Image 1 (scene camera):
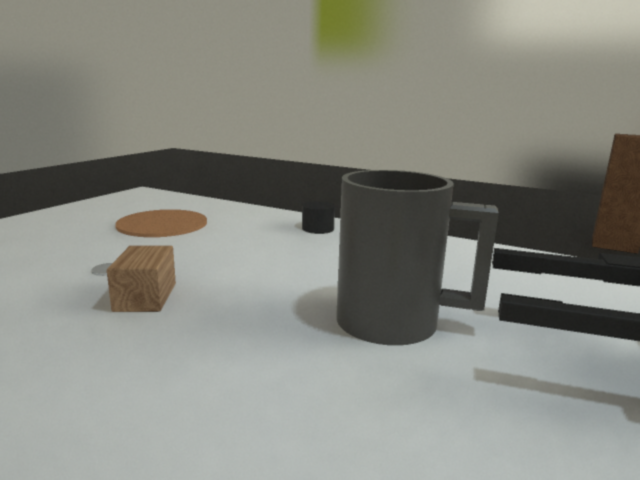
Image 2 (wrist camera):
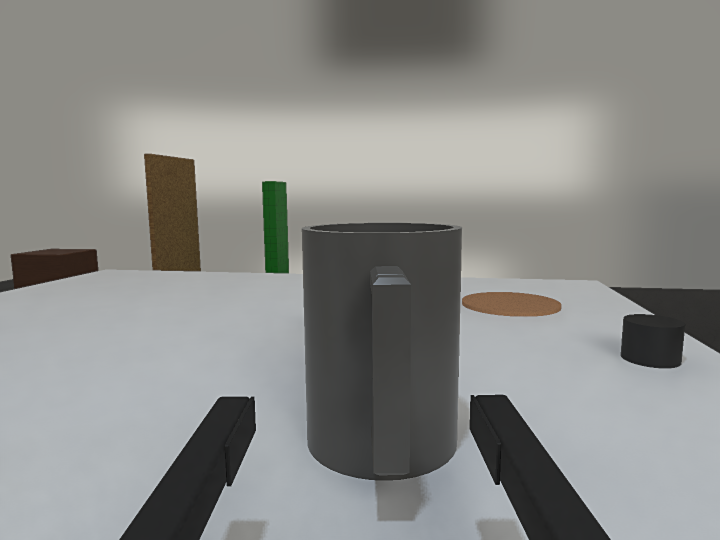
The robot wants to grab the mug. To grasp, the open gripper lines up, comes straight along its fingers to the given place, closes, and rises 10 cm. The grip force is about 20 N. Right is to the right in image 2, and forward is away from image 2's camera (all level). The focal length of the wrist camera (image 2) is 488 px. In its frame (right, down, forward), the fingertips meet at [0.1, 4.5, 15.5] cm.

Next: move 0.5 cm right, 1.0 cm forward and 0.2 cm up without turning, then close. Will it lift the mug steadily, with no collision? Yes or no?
Yes
